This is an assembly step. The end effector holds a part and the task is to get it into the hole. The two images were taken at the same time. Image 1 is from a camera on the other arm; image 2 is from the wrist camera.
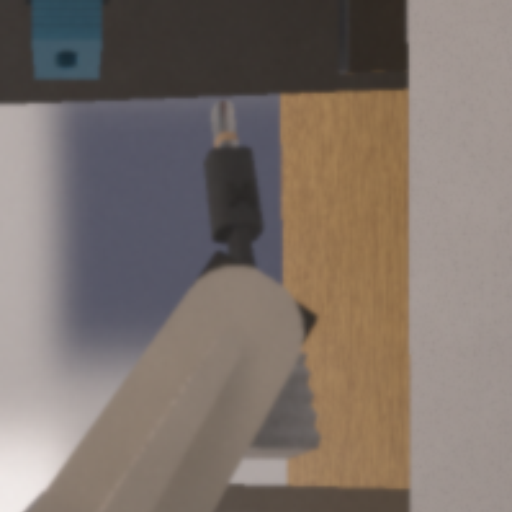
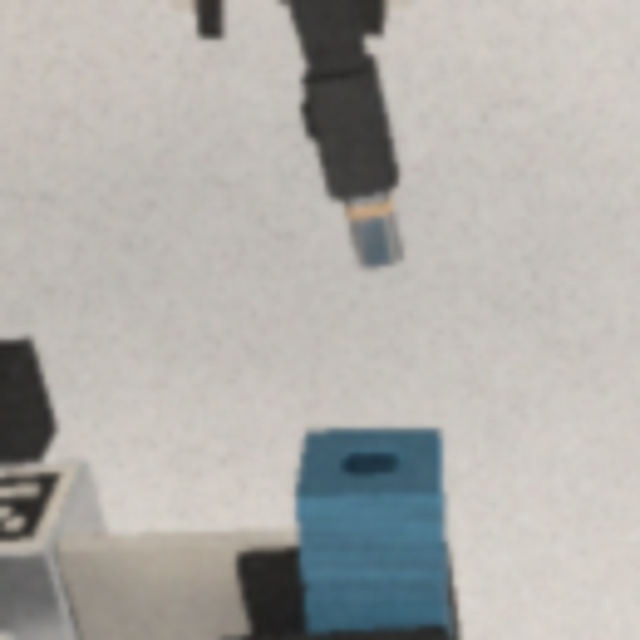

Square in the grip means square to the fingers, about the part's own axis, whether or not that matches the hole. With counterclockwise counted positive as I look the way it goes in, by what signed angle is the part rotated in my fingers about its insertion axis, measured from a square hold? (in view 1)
-8.4°

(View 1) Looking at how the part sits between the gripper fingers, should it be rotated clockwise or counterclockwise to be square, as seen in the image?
Counterclockwise

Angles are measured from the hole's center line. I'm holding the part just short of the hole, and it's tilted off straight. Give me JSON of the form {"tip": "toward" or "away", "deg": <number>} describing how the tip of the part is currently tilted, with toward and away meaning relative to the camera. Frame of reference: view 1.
{"tip": "away", "deg": 7.9}

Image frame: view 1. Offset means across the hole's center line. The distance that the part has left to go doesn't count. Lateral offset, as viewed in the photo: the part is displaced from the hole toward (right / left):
Right

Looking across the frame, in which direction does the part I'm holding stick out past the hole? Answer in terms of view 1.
To the right.

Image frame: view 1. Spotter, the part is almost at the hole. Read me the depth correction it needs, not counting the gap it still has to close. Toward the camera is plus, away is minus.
+3.3 mm

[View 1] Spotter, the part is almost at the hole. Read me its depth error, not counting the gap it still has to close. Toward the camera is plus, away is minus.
-3.3 mm

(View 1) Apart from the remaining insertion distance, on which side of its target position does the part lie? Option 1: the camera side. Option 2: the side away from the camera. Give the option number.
2
